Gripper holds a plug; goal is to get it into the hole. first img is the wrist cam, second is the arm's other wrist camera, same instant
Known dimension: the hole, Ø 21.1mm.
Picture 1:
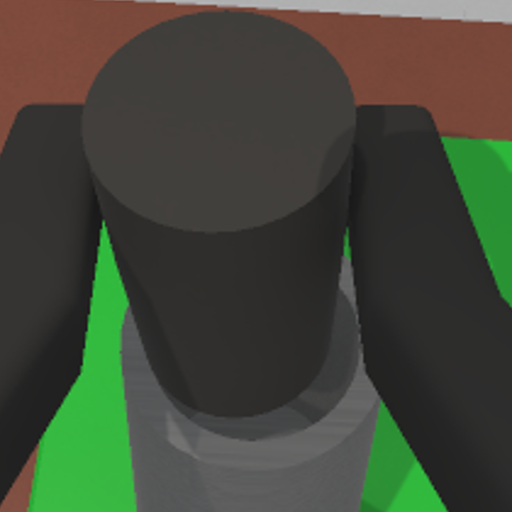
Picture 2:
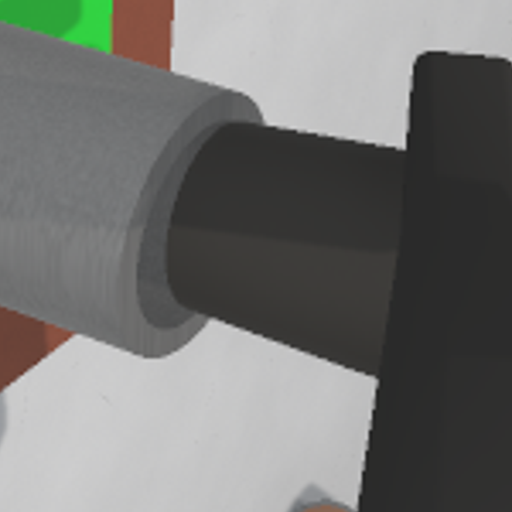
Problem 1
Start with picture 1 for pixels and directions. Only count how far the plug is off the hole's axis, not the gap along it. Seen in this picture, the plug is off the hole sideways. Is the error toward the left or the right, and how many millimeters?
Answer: Toward the left, 1.8 mm
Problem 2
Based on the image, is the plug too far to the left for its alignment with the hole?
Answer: Yes
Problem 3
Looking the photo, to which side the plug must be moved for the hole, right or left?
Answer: Right
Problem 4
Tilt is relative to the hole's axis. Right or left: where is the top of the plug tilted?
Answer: left
